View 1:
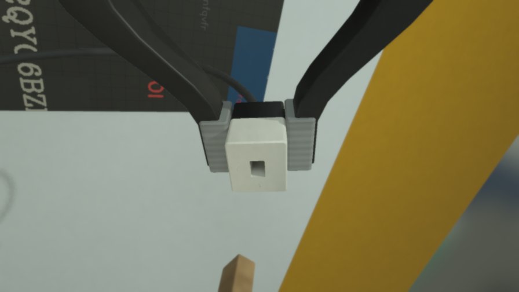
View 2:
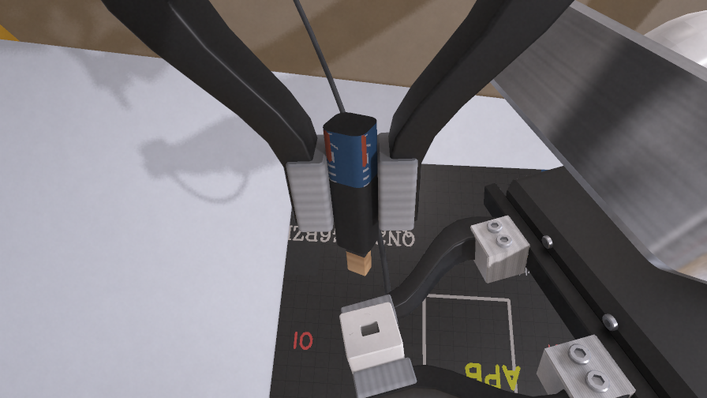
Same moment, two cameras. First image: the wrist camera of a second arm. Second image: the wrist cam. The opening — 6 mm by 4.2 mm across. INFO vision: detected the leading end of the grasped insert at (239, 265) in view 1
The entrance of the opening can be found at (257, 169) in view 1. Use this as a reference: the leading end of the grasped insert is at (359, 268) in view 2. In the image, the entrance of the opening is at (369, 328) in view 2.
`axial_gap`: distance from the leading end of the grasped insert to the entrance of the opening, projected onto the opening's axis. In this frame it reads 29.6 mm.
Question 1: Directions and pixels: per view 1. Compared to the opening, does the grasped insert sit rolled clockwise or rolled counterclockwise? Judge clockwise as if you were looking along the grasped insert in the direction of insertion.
clockwise

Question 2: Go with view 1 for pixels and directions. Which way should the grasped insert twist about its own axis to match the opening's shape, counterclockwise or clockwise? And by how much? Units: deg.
39 degrees counterclockwise
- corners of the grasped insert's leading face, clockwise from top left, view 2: (354, 260), (371, 266), (365, 276), (347, 269)

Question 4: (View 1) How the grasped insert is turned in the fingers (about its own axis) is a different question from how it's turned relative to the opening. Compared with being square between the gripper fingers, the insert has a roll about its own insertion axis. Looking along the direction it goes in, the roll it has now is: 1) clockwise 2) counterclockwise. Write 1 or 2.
1

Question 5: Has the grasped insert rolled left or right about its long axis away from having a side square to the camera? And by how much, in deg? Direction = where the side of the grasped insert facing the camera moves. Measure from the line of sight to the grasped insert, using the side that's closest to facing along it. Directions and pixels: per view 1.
27 degrees right
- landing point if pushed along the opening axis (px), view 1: (248, 166)
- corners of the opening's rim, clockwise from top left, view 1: (249, 161), (264, 160), (265, 177), (251, 177)
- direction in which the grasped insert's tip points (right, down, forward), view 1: [0.09, -0.49, 0.87]
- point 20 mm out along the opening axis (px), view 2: (361, 295)
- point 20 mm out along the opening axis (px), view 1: (254, 227)
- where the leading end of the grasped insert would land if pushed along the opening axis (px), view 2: (371, 321)
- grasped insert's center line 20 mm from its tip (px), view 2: (356, 215)

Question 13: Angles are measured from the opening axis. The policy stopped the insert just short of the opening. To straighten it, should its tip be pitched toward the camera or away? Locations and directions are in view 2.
Its tip should be pitched away from the camera.
